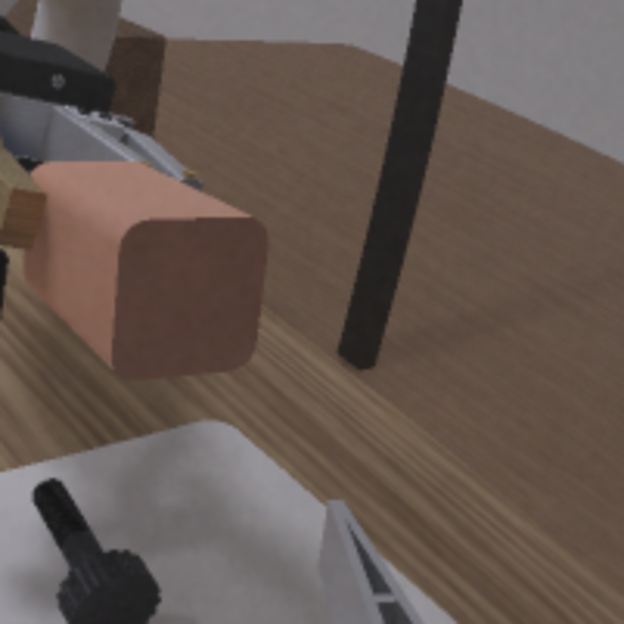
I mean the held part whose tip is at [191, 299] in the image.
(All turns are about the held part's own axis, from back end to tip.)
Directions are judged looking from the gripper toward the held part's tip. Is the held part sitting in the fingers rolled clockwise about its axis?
Yes
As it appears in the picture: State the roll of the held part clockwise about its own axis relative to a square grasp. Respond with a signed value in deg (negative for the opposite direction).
-11.2
